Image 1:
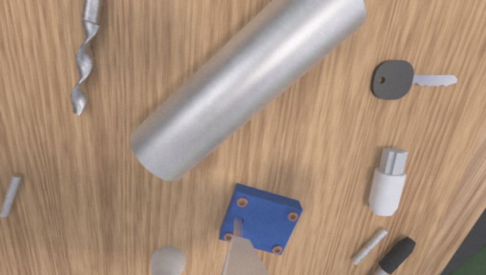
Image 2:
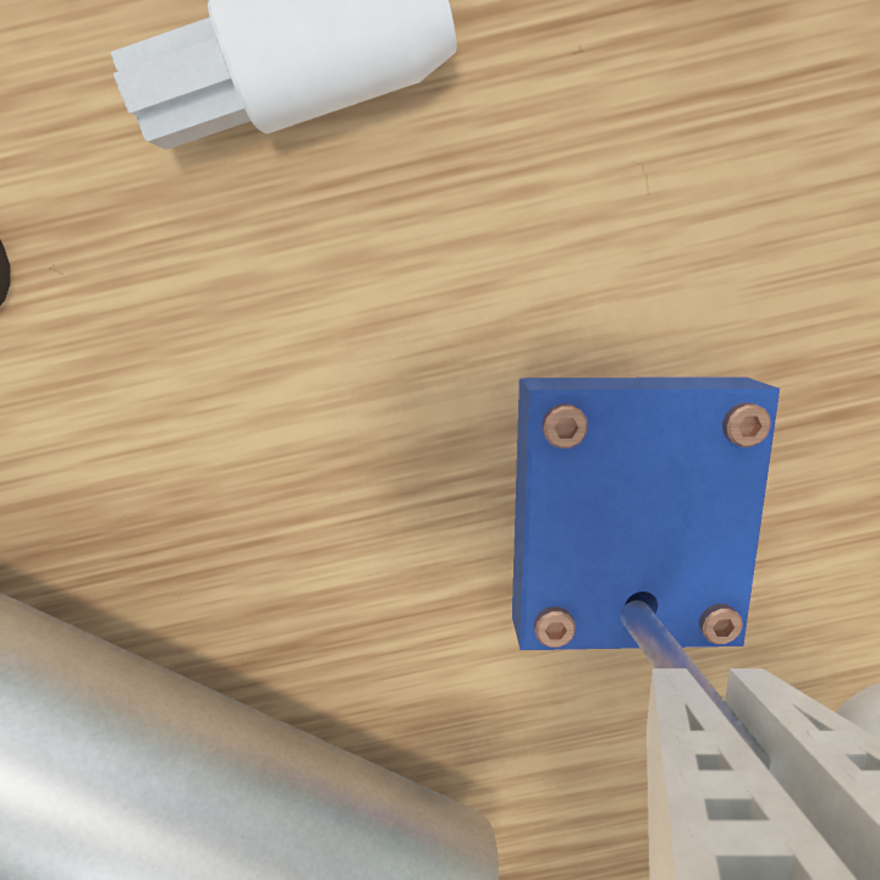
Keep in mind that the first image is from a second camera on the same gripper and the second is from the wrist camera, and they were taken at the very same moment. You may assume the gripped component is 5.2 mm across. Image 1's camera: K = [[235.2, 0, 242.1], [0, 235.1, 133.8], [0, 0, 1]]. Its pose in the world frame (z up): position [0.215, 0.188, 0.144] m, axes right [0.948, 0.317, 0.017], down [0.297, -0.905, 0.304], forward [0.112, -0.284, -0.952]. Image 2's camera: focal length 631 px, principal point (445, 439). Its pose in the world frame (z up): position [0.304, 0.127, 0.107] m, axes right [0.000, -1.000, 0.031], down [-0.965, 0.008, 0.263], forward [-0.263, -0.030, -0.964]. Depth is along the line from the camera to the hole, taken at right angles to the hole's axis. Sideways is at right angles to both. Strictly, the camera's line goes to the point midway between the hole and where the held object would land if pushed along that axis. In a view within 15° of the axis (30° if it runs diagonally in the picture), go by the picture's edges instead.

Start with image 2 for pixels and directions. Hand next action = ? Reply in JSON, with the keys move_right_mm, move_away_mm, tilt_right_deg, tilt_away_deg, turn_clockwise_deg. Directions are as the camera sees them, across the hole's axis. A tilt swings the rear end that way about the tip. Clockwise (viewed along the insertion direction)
{"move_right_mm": 1.5, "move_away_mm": -0.4, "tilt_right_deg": -4, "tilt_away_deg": -2, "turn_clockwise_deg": 0}
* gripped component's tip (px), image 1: (238, 219)
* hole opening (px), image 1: (239, 220)
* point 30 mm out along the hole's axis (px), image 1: (239, 256)
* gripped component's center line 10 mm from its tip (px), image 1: (237, 230)
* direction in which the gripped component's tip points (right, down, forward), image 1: [0.00, -0.37, 0.93]
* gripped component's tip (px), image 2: (635, 614)
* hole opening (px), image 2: (641, 606)
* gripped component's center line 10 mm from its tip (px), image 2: (660, 647)
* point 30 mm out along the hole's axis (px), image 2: (720, 730)
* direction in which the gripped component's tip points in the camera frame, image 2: [-0.10, -0.26, 0.96]
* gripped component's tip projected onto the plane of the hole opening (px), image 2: (634, 613)
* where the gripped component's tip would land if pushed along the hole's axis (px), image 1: (238, 219)
